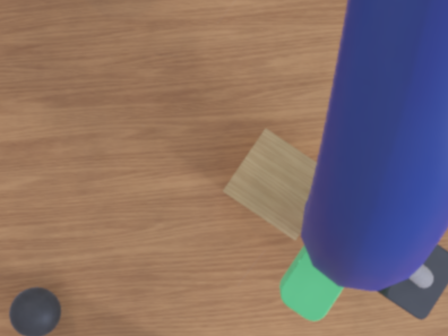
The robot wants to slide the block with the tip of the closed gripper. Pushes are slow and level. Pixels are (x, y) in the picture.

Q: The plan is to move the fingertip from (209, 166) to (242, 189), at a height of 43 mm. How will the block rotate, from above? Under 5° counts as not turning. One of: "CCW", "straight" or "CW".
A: CCW
